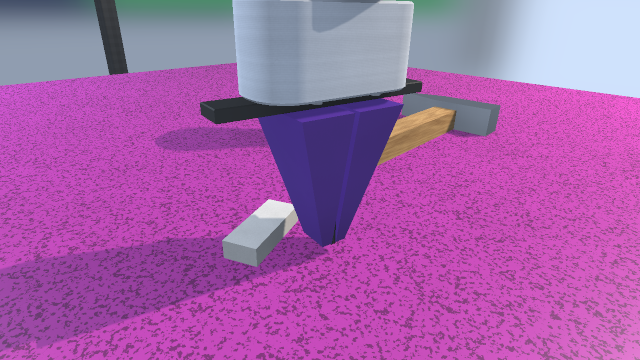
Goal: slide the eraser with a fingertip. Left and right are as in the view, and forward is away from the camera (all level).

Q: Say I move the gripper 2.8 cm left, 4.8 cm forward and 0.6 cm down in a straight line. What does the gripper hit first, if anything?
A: The eraser
